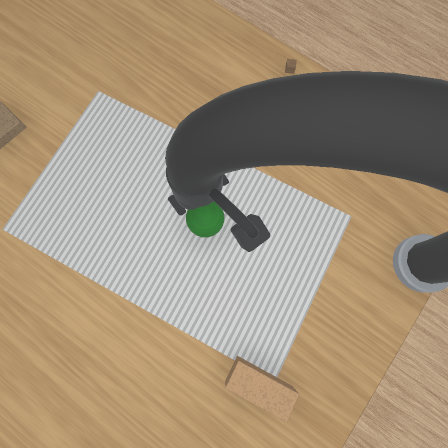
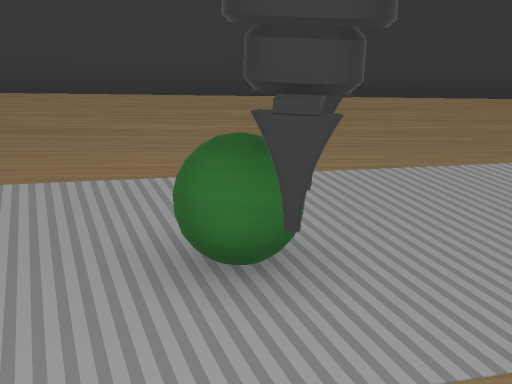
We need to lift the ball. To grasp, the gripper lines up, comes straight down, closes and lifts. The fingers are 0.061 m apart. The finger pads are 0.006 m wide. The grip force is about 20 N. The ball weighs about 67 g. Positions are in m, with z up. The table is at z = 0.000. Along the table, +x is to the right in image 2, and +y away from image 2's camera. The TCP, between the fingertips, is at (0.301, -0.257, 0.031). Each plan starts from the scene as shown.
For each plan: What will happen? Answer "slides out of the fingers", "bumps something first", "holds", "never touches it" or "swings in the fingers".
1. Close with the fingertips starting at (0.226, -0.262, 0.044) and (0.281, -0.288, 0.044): never touches it
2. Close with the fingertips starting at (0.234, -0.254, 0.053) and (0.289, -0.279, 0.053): never touches it
